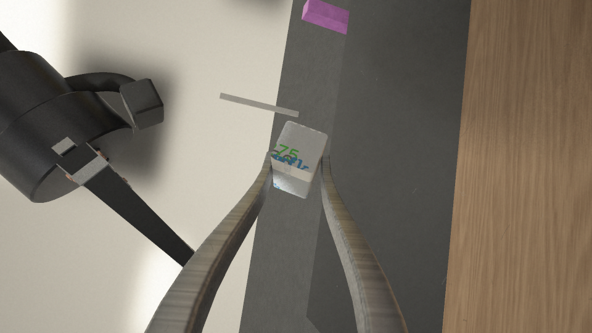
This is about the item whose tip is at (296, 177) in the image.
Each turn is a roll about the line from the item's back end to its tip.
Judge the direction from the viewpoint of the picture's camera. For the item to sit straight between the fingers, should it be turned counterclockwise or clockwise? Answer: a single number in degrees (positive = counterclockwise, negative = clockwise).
18
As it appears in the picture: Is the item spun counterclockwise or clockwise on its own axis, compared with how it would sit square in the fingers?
Clockwise
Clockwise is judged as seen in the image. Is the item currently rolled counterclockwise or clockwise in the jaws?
Clockwise
